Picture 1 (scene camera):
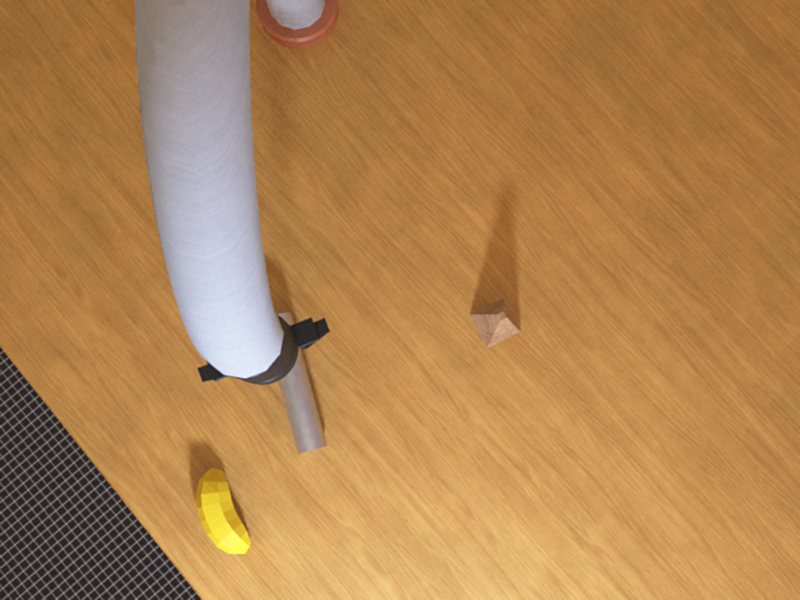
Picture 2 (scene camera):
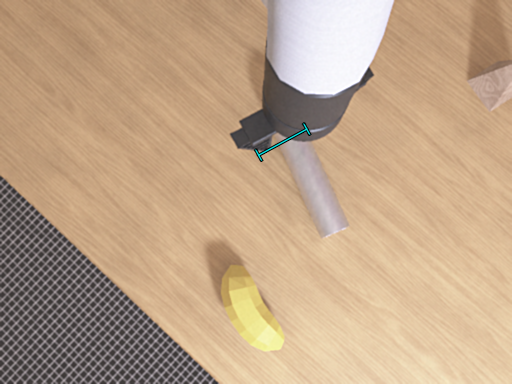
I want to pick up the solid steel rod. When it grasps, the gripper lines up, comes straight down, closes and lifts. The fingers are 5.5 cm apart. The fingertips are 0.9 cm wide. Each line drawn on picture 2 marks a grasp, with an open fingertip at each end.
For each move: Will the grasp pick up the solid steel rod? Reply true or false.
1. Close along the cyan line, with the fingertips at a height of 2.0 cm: false
